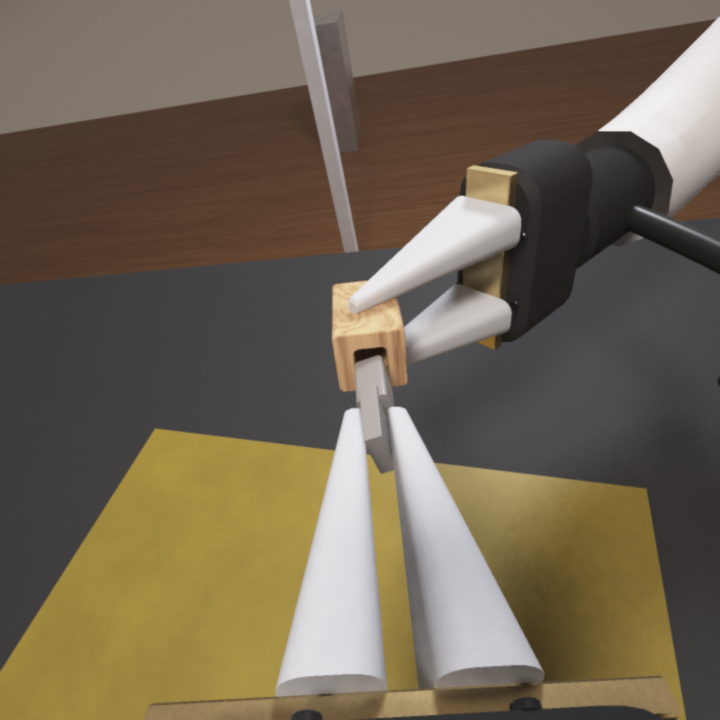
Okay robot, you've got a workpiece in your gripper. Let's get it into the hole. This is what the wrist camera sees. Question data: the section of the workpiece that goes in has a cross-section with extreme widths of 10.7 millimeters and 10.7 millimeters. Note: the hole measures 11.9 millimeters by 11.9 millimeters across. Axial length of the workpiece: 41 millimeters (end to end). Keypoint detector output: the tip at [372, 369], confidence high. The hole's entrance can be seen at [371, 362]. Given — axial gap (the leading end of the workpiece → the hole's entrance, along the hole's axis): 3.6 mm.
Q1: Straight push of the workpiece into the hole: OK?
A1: Not yet. Turn the workpiece 15° clockwise, as seen from its rear end. Then guide it straight in.
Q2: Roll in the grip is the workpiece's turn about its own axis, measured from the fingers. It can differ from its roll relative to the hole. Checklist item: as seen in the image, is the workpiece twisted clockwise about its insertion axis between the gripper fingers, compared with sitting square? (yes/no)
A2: No
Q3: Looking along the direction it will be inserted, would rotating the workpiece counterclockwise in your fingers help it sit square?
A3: No
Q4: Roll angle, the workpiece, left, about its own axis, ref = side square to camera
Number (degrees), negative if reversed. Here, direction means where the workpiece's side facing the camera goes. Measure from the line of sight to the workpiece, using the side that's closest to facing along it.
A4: 15
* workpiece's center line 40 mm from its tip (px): [380, 453]
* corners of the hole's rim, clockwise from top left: [353, 351], [386, 347], [388, 373], [356, 376]
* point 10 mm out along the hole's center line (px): [373, 379]
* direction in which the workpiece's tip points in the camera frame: [-0.04, -0.60, 0.80]
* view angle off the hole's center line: 37°
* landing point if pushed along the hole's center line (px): [371, 363]
